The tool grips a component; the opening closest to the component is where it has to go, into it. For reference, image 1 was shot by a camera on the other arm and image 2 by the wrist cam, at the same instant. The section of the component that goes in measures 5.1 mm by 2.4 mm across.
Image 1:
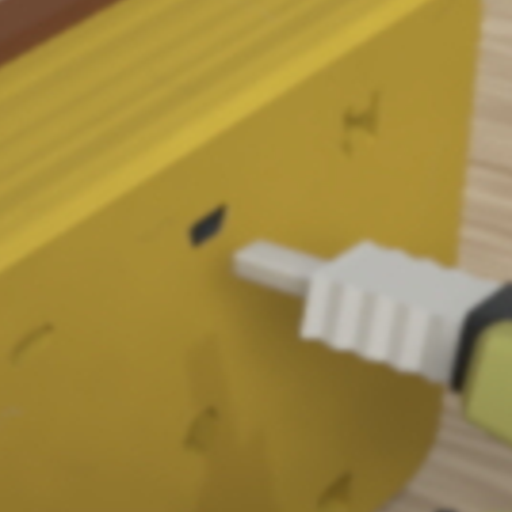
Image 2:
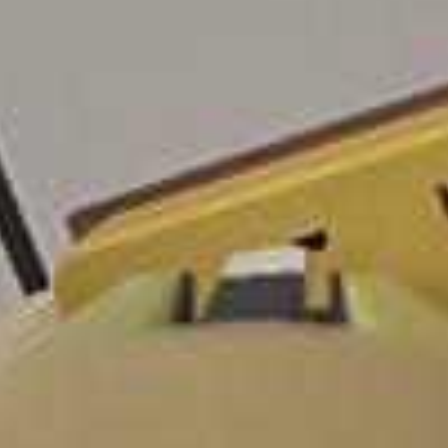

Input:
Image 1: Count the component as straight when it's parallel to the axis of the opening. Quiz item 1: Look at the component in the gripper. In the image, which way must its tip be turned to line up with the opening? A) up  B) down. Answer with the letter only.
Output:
A
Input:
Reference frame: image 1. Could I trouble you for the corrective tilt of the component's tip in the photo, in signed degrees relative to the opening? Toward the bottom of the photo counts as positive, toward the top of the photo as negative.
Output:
-6°
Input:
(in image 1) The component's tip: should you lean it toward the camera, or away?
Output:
away
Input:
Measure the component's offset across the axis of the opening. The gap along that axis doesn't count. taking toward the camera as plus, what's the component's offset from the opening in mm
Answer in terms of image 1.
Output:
+4.1 mm
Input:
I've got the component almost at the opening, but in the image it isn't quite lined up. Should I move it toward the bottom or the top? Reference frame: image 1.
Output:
top
